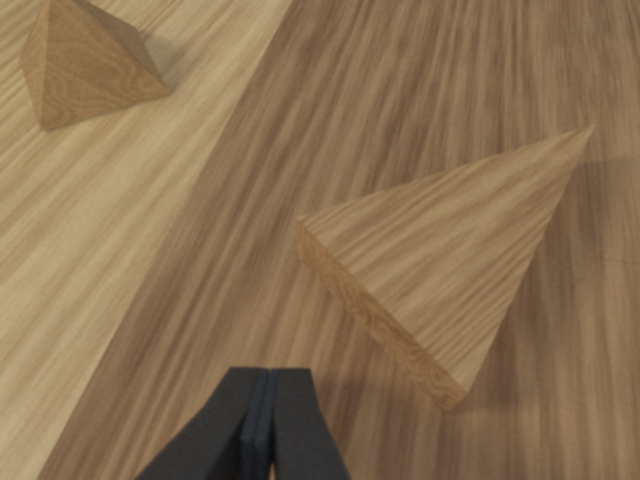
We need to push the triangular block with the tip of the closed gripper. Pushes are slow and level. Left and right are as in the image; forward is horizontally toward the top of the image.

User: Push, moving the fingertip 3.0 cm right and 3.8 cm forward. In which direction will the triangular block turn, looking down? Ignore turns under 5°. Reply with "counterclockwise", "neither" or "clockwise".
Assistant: clockwise

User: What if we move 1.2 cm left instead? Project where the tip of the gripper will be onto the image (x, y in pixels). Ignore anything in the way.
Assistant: (224, 390)

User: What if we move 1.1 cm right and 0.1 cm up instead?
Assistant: (311, 390)

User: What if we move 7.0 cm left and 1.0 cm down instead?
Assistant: (15, 399)

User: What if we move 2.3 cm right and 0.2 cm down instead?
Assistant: (360, 393)

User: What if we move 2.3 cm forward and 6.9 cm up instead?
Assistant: (252, 127)

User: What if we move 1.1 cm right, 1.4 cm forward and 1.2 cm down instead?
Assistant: (312, 355)
